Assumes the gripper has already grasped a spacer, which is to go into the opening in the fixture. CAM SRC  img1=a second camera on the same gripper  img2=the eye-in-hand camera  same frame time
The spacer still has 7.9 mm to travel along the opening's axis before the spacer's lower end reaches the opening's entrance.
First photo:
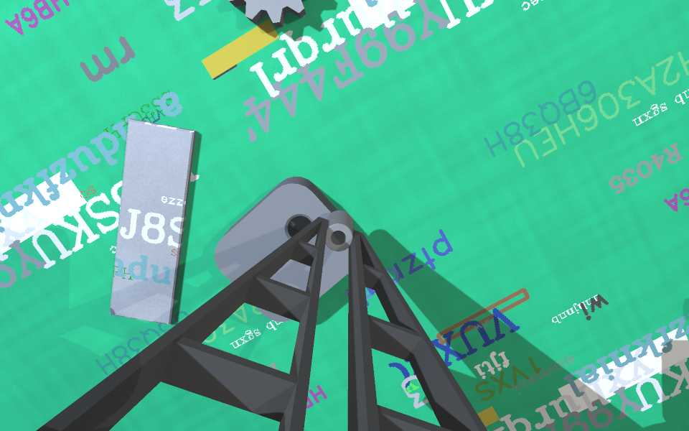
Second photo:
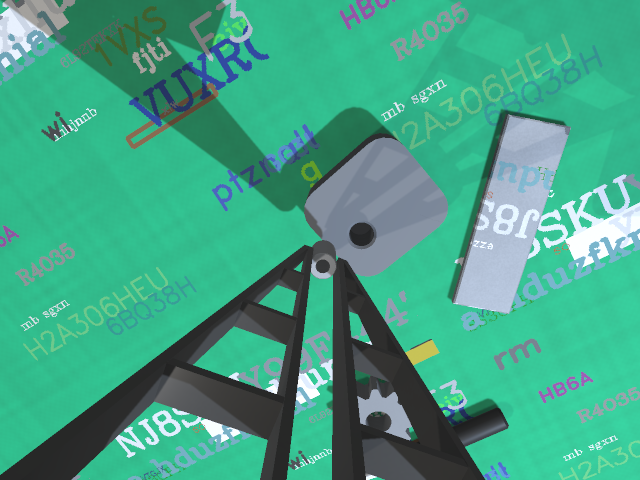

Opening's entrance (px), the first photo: (300, 229)
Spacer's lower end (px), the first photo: (339, 223)
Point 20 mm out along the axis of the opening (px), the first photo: (295, 244)
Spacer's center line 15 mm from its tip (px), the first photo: (338, 236)
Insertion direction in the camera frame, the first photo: [-0.02, -0.22, 0.98]
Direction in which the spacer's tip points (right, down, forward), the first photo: [0.01, -0.26, 0.96]
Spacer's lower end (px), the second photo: (323, 252)
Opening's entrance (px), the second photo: (361, 235)
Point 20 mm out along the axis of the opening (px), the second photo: (364, 253)
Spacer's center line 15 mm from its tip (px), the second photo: (322, 265)
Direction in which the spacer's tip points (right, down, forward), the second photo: [0.00, -0.26, 0.97]
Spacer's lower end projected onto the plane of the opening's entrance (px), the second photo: (324, 245)
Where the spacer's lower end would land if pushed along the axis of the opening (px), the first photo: (339, 217)
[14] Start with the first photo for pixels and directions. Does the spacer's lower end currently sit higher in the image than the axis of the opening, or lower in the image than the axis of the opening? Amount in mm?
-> Higher, 4.0 mm
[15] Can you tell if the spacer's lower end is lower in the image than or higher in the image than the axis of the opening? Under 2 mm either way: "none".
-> Higher
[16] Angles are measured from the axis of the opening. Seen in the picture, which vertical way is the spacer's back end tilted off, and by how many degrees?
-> Down, 3°
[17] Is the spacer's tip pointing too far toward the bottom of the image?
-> No
